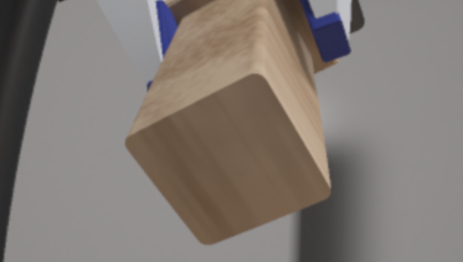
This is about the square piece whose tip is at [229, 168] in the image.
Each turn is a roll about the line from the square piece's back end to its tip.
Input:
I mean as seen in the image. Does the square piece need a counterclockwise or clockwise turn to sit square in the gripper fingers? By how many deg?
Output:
clockwise, 8 degrees
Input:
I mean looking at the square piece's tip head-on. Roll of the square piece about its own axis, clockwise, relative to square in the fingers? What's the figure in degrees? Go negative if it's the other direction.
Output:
-8
